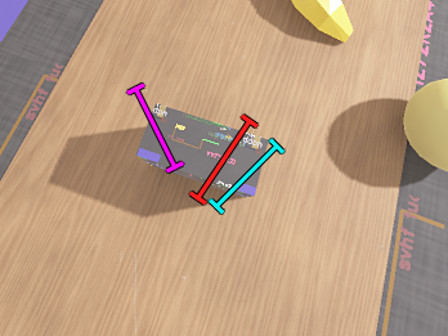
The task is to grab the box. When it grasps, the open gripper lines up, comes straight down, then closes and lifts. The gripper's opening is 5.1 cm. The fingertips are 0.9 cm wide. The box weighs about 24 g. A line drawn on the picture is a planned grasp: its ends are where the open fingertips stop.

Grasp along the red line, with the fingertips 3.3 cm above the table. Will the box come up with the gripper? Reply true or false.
true
